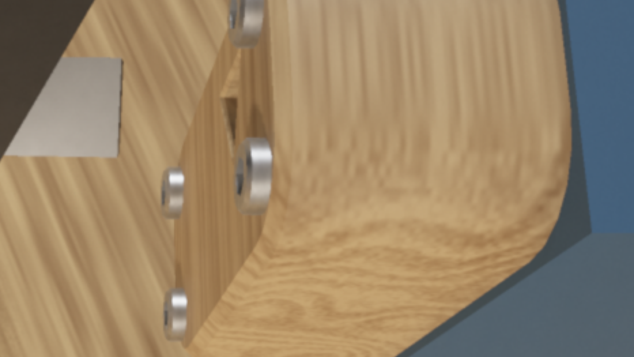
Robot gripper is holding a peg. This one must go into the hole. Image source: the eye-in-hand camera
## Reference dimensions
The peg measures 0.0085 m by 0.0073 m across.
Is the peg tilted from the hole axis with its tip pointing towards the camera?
Yes
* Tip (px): (120, 105)
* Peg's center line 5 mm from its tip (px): (63, 104)
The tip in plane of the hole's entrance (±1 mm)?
No
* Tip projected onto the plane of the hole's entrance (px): (229, 106)
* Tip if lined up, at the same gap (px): (121, 101)
